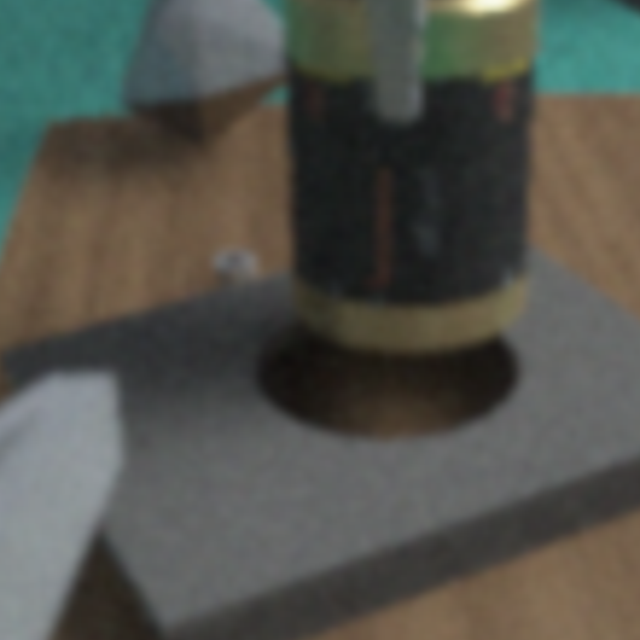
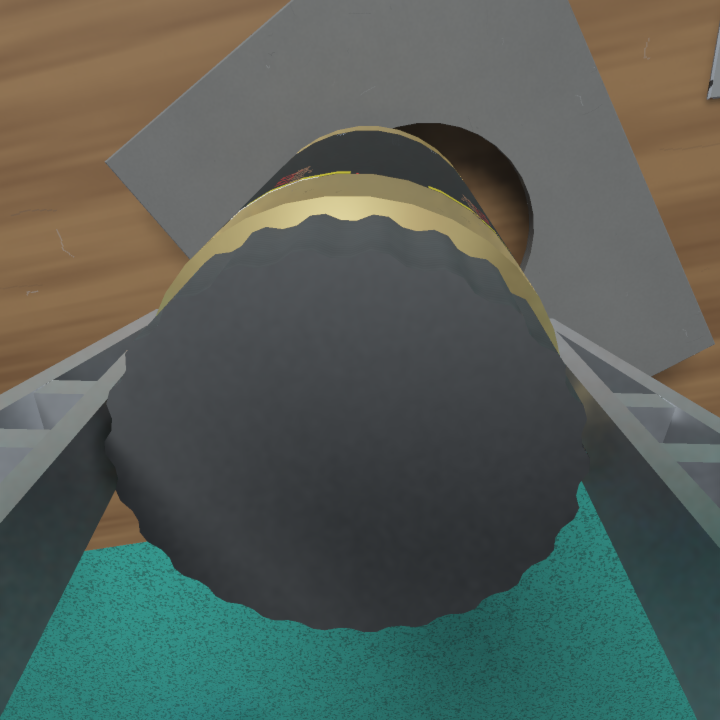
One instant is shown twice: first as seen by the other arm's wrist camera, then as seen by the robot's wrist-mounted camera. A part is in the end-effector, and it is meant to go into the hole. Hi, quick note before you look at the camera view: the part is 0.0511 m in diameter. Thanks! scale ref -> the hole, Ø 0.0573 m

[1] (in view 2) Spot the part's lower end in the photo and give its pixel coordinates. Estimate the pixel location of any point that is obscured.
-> (368, 239)
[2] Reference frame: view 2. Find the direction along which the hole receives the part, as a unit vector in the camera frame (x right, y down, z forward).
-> [0.00, -0.47, 0.88]
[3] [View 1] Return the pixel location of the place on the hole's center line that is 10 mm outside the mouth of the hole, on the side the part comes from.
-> (387, 324)
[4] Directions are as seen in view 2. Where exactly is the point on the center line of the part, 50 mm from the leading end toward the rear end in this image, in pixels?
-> (358, 329)
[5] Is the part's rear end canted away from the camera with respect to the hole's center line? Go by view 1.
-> Yes
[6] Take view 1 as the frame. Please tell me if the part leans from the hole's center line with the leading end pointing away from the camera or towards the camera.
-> Towards
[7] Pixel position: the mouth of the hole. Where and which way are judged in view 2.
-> (421, 243)
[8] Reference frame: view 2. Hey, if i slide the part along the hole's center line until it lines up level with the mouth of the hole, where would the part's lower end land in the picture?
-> (367, 230)
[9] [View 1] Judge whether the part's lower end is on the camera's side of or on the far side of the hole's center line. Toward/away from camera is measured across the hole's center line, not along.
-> Far side
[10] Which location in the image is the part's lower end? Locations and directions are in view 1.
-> (408, 303)
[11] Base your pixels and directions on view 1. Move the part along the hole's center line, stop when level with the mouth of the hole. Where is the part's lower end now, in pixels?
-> (409, 333)
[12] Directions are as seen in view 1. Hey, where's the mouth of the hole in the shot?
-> (387, 365)
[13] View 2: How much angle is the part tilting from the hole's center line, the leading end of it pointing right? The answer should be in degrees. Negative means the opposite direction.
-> 3
